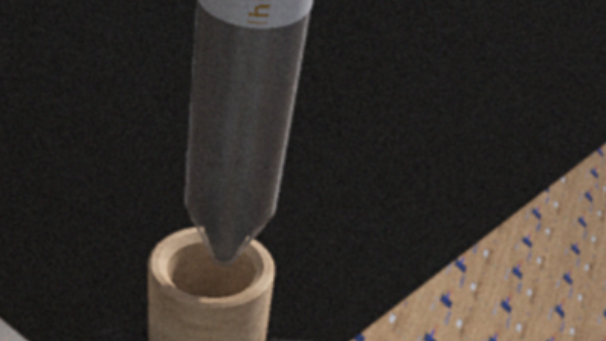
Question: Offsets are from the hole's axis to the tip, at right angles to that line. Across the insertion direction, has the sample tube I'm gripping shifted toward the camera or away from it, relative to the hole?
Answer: It has shifted toward the camera.
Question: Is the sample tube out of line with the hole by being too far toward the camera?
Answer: Yes
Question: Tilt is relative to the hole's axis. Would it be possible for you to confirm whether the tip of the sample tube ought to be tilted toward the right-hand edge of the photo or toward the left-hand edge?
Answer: It ought to be tilted toward the right-hand edge.
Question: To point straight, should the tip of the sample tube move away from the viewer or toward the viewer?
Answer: toward
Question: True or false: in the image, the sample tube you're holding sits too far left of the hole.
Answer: False
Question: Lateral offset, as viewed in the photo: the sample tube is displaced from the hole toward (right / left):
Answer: Right
